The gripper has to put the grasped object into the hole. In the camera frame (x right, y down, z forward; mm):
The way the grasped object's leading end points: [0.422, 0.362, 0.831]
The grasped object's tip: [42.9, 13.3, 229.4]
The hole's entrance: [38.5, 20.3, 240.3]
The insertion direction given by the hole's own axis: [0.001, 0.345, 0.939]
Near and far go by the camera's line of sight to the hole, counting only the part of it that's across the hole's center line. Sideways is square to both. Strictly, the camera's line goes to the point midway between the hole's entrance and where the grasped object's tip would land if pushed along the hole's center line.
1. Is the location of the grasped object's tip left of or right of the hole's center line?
Right

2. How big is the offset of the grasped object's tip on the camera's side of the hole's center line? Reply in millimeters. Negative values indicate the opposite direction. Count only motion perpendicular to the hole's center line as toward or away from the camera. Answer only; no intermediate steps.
-4.8

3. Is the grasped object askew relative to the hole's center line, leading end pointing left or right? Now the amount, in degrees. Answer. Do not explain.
Right, 23 degrees
